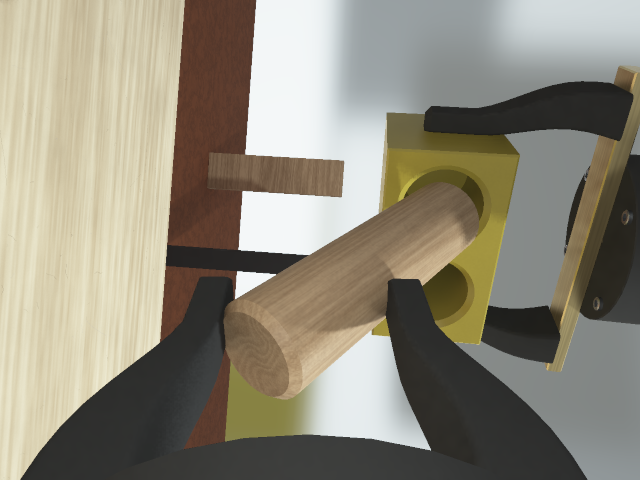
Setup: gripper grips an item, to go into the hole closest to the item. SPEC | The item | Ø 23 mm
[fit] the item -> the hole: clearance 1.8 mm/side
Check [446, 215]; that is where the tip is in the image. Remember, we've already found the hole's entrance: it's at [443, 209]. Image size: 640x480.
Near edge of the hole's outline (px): [433, 173]
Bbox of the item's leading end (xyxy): [419, 186, 475, 244]
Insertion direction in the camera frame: [0.11, -0.46, 0.88]
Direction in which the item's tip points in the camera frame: [0.64, -0.37, 0.68]
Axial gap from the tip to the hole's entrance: 0.0079 m
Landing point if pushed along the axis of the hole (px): [443, 205]
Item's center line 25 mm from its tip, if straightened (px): [456, 254]
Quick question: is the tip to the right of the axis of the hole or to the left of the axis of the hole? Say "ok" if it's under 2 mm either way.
ok
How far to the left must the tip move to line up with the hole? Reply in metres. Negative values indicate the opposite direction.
+0.0005
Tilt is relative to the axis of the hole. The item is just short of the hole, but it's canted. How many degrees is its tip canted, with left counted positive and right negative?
-31°
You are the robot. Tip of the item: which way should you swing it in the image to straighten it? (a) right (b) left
b
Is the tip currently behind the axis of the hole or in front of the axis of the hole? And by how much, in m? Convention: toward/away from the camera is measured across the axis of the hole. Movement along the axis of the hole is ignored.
0.0014 m in front
